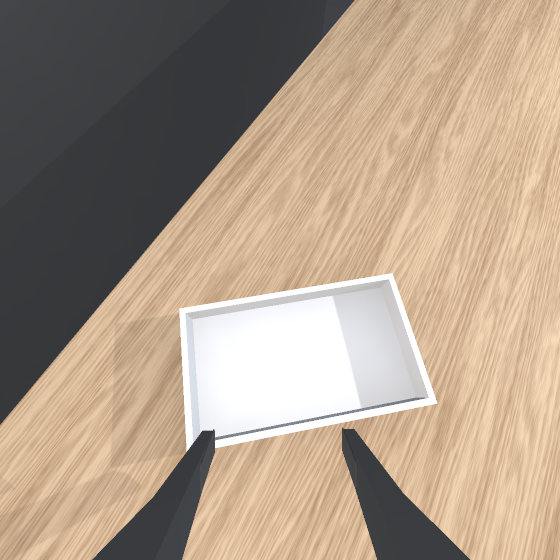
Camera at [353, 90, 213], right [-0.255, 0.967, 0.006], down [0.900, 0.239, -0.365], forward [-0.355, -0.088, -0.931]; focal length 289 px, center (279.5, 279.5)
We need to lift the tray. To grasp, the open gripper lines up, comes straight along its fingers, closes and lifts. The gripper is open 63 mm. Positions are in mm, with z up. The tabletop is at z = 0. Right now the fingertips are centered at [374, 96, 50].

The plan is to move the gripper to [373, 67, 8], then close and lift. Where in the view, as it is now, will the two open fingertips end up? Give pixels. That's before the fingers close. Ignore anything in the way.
[185, 416] and [284, 415]

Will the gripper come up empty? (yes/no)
yes
